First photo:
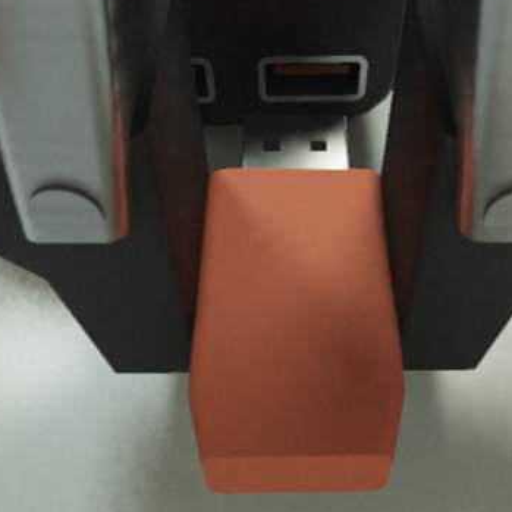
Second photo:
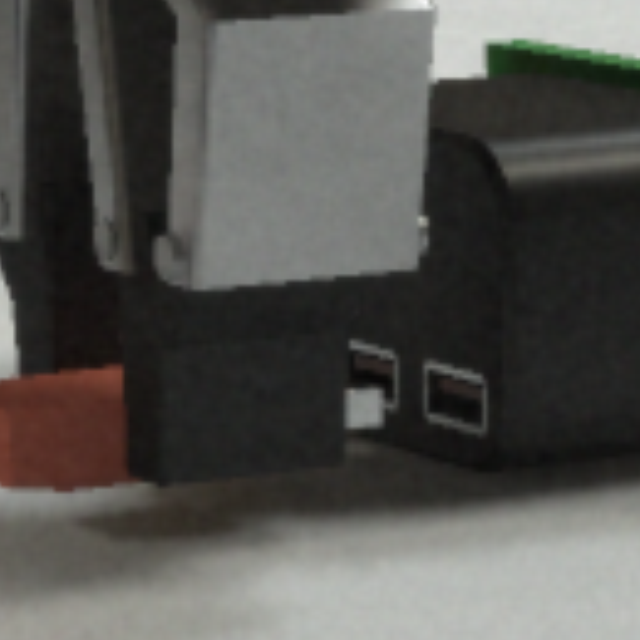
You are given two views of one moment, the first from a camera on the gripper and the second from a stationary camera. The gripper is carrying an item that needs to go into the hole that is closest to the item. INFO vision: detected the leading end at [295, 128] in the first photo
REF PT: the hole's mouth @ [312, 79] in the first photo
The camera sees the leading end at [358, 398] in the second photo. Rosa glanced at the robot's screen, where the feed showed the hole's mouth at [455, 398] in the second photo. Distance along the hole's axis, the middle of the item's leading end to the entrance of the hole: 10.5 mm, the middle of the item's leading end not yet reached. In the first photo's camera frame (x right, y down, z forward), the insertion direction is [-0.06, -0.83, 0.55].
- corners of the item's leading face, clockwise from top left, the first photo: [244, 113], [345, 113], [343, 143], [246, 143]
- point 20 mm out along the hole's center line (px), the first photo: [322, 187]
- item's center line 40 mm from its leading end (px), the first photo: [297, 432]
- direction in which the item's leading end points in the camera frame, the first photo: [-0.03, -0.83, 0.55]
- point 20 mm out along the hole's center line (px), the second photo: [293, 417]
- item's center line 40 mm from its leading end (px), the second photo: [16, 436]
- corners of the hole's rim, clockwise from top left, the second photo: [426, 368], [482, 383], [483, 428], [428, 412]
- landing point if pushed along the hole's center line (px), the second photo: [442, 388]
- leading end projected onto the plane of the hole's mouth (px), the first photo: [291, 75]
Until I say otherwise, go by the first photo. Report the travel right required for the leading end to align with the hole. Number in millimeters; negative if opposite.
3
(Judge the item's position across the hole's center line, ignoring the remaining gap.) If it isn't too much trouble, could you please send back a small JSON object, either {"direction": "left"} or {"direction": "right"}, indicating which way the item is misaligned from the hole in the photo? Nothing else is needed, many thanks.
{"direction": "left"}
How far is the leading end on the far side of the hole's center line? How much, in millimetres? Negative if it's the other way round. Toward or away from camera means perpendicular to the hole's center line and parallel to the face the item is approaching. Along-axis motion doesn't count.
-1
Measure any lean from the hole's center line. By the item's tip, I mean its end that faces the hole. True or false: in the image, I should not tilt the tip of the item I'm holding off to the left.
False
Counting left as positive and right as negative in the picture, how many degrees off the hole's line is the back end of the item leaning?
2°
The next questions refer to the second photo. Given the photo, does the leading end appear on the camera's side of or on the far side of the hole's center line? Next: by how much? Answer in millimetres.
far side, 3 mm
